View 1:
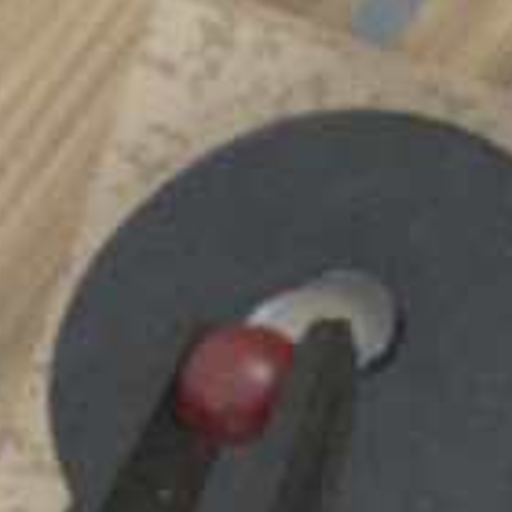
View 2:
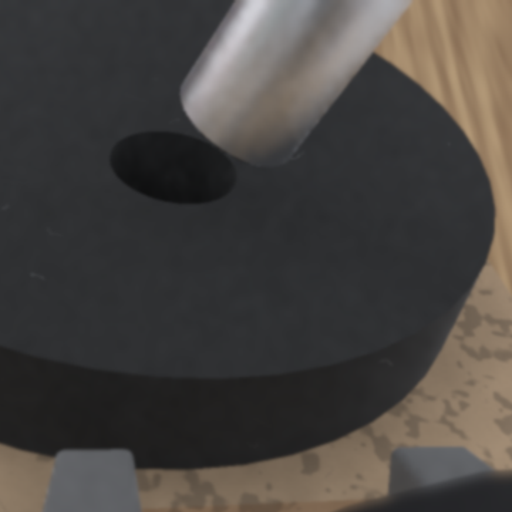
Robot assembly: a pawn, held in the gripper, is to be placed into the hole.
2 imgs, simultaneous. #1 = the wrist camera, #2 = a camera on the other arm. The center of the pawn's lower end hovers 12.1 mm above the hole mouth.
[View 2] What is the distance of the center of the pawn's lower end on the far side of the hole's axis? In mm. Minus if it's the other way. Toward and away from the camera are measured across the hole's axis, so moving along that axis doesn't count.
-6.4

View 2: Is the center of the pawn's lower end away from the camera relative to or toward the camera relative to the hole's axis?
Toward

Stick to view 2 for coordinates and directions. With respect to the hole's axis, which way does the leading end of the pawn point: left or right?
Left

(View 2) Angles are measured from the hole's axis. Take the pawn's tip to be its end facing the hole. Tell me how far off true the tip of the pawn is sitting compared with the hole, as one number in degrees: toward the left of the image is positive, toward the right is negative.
19.0°

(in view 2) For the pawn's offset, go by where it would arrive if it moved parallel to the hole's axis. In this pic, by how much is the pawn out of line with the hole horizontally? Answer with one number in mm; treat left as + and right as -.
-6.6 mm

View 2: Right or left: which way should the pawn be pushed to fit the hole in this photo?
It should be pushed to the left.

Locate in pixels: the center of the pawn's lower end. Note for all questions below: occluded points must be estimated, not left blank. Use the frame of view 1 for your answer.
[348, 316]

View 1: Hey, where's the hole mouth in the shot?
[358, 334]

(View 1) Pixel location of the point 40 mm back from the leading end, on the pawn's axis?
[250, 380]

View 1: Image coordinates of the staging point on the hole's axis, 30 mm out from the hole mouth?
[347, 417]

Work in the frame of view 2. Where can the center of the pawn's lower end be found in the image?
[234, 123]

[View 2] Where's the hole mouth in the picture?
[173, 166]

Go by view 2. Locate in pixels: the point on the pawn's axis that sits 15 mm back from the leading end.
[303, 26]

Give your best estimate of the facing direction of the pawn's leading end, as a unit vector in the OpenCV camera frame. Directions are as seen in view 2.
[-0.42, 0.56, 0.71]

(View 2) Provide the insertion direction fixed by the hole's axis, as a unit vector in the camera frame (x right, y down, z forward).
[-0.12, 0.68, 0.72]

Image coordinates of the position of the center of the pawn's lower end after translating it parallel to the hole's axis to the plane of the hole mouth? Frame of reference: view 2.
[214, 201]

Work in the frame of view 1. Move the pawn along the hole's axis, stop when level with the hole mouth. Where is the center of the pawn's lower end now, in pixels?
[352, 290]

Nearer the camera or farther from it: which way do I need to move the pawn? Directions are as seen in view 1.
Farther from it.

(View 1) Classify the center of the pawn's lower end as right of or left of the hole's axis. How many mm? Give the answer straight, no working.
Left, 2.2 mm

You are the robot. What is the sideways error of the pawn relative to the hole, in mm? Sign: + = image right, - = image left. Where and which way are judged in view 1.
-2.2 mm
